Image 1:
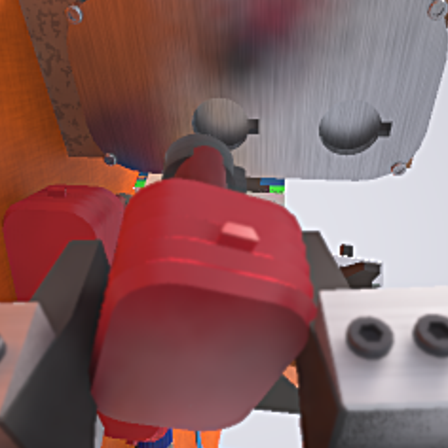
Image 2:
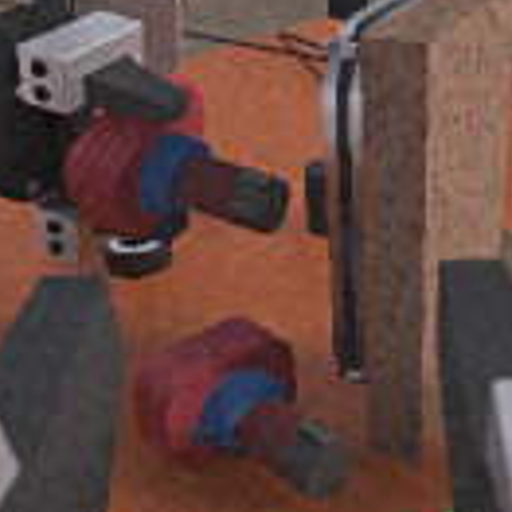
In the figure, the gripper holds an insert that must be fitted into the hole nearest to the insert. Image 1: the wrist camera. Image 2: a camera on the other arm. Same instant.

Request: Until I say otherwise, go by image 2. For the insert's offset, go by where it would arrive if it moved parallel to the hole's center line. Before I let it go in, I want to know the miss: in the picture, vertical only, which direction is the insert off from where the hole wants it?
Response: Up
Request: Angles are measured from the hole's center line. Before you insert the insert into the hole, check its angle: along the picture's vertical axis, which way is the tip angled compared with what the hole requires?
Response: Down
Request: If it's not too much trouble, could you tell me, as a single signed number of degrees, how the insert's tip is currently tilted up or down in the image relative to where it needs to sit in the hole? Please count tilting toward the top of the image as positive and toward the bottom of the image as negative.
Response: -7°
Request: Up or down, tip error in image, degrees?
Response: Down 7°
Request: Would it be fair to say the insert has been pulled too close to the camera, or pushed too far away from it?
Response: pushed
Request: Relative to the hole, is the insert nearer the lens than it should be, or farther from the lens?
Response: Farther
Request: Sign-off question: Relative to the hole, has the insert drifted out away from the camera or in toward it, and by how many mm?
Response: Out away from the camera, 4.9 mm
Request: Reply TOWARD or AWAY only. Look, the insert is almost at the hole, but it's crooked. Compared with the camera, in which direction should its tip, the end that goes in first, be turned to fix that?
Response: TOWARD
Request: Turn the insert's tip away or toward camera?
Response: toward
